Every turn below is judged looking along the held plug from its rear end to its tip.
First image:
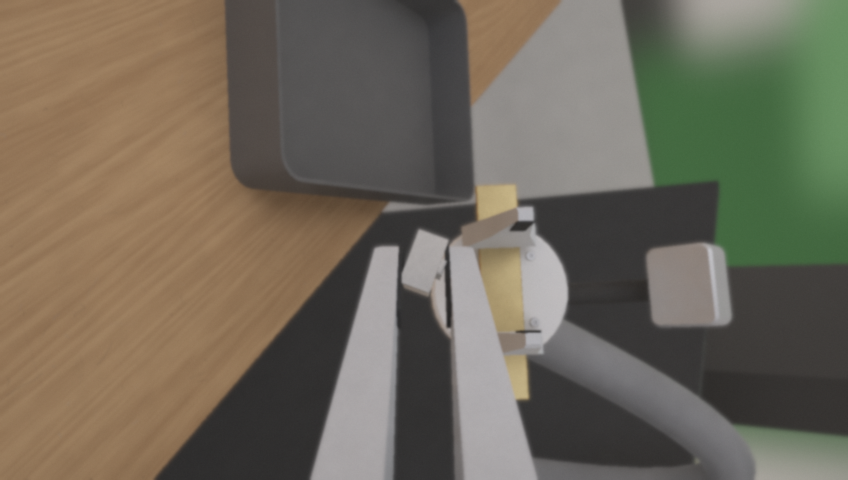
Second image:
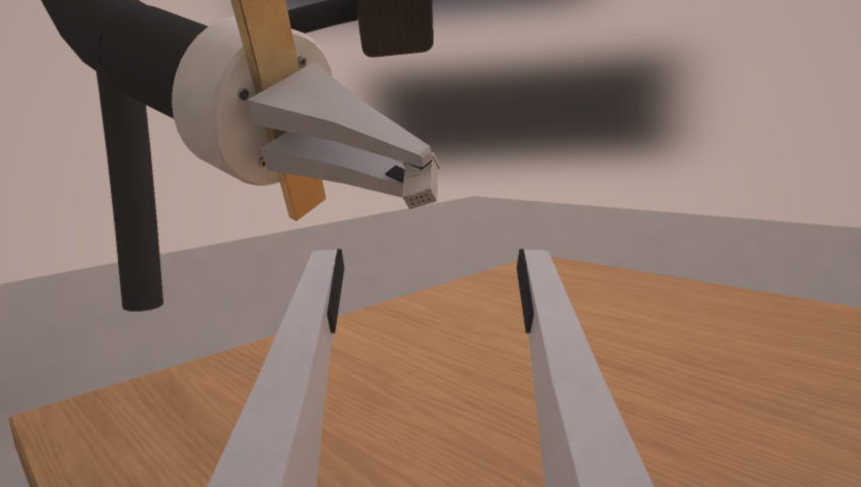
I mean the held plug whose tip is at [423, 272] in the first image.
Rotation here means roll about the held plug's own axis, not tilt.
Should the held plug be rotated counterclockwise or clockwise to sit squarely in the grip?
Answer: Counterclockwise
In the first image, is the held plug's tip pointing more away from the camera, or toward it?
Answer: Away
